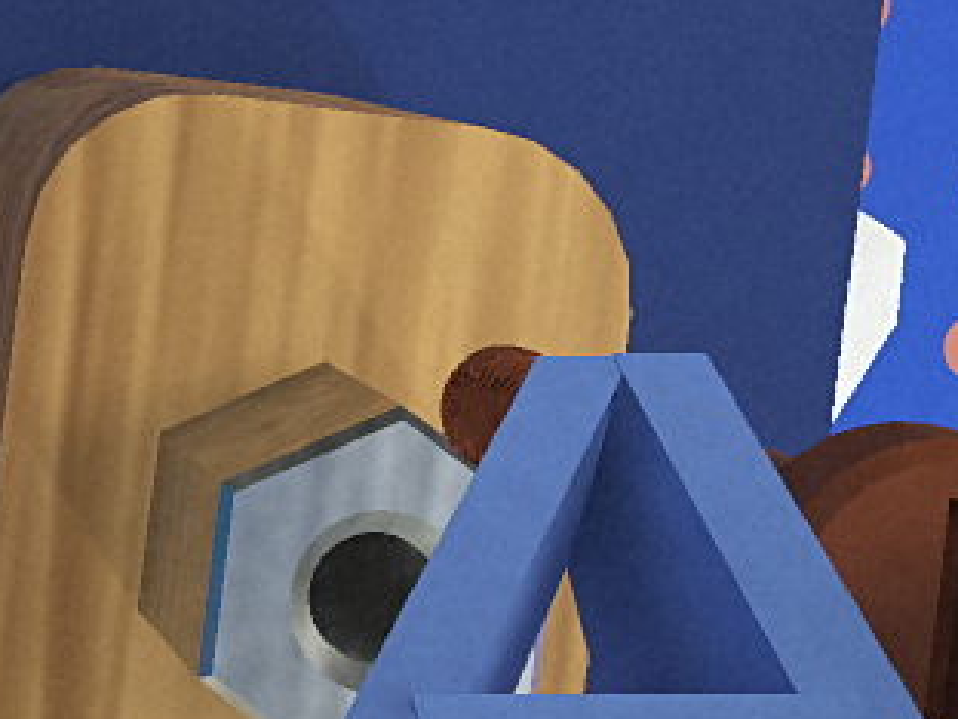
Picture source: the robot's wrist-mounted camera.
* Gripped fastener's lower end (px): (502, 407)
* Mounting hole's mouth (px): (381, 602)
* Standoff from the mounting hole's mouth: 10 mm
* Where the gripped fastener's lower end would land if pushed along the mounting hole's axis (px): (410, 361)
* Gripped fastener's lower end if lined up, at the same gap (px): (470, 675)

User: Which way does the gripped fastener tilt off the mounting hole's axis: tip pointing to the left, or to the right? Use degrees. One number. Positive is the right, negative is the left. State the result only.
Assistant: 0.9

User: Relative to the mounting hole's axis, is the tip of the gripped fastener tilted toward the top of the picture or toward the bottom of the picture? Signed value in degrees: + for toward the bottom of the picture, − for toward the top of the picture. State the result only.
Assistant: 0.8

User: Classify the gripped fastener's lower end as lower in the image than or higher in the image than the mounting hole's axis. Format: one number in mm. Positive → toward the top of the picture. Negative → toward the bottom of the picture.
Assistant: 8

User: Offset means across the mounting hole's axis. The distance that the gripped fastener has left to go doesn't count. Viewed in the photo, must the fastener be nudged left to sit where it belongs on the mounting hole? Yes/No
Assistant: Yes

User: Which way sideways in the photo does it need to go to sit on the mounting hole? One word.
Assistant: left
